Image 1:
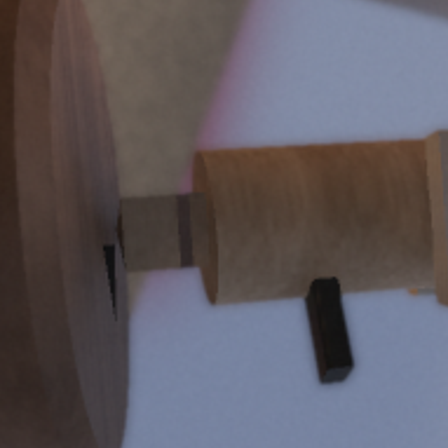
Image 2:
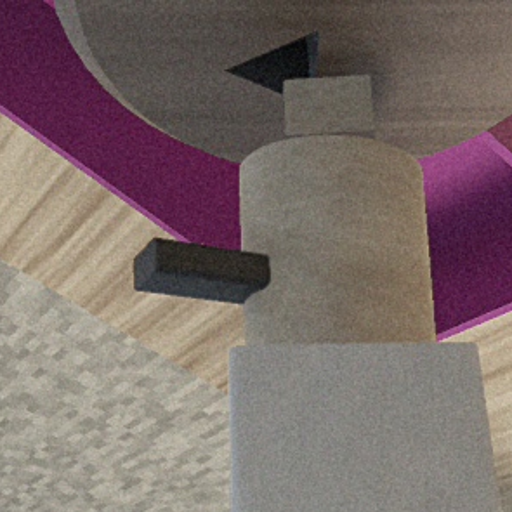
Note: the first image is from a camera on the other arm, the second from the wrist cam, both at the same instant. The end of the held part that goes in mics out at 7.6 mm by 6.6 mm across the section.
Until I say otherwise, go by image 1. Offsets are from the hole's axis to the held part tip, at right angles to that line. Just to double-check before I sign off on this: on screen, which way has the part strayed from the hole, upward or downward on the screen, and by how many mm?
Upward, 3.7 mm
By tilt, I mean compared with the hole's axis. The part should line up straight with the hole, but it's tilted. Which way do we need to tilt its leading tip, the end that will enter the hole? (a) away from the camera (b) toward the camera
a
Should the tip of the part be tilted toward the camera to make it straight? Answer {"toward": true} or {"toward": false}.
{"toward": false}
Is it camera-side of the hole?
No.
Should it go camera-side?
Yes.
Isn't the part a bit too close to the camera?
No
